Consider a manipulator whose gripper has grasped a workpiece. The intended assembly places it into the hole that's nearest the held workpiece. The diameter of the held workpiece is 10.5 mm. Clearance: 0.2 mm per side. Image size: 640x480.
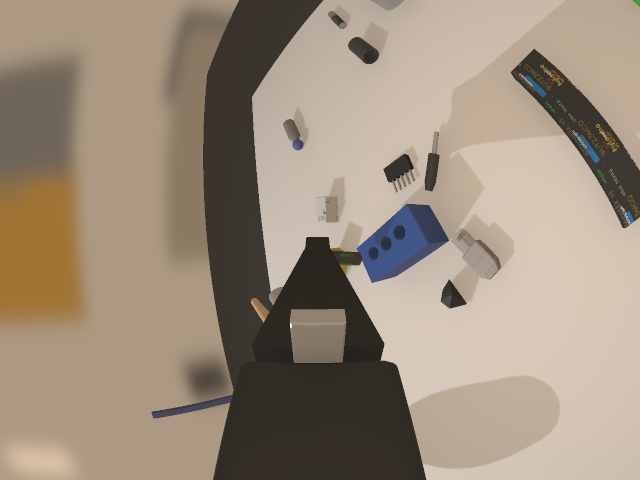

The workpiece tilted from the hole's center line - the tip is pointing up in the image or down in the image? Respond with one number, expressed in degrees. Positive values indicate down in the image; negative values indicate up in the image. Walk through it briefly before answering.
Tip at (358, 258)
10 mm back along its center line: (347, 258)
If it were straight, that would be at (348, 260)
The difference has a component of 2.1 px up in the image
At about 1.32 px/mm, that's 2.1 / 1.32 = 1.6 mm
Its back end leans asin(1.6 / 10) = 9° that way, so its tip points down in the image
Answer: 9
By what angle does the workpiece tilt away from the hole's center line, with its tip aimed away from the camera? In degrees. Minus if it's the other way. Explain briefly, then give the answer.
If it were straight, the workpiece would be seen about 47° from end-on
It's seen about 54° from end-on
Its back end leans 54 - 47 = 7° away from the camera, so its tip points toward the camera
Answer: -7
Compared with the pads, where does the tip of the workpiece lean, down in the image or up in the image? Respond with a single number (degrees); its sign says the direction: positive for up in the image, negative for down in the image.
-15
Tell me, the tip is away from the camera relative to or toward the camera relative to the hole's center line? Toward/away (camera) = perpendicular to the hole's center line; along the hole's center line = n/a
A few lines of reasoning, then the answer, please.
Tip at (358, 258), hole at (373, 253)
Gap along the axis ≈ 12.6 mm
Pushed straight in, it lands at (369, 257)
Its miss has a component of 4.1 px away from the camera
Scale that way ≈ 0.88 px/mm
Offset = 4.1 / 0.88 = 4.7 mm
Answer: away
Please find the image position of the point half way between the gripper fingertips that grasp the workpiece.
(317, 254)
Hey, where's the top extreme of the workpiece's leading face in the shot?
(358, 252)
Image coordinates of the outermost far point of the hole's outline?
(368, 254)
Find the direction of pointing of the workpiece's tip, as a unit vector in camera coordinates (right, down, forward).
[0.89, 0.08, 0.46]
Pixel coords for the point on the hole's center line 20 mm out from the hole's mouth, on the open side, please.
(354, 255)
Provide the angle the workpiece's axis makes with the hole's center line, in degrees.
11°
